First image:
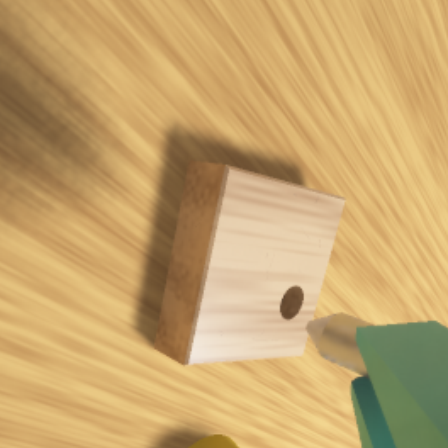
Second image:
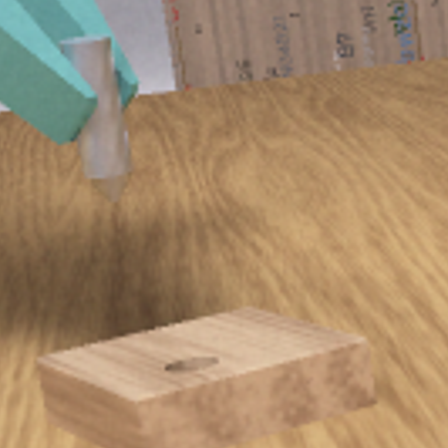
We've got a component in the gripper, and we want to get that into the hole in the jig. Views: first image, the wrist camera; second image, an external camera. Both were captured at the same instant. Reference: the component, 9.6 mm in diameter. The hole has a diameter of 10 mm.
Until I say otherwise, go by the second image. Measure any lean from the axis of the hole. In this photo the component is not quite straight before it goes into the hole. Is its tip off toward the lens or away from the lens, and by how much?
Away from the lens, 4.2°
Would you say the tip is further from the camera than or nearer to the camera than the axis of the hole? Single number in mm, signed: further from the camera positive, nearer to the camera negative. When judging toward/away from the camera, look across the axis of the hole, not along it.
29
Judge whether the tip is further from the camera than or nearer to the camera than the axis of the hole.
Further
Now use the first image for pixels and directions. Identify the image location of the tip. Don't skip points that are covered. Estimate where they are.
(309, 325)
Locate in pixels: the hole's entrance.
(292, 302)
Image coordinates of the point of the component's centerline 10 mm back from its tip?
(353, 343)
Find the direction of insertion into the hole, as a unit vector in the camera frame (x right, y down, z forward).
[-0.62, -0.34, 0.71]
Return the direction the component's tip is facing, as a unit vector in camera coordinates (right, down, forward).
[-0.66, -0.37, 0.66]
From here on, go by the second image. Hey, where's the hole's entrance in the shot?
(191, 364)
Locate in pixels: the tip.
(114, 200)
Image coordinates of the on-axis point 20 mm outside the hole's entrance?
(174, 258)
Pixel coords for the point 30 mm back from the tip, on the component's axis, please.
(85, 48)
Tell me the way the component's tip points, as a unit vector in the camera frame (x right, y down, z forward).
[0.10, 0.94, 0.33]
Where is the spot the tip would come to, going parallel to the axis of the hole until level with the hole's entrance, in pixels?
(137, 338)
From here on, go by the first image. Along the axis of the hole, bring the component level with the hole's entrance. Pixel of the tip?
(216, 290)
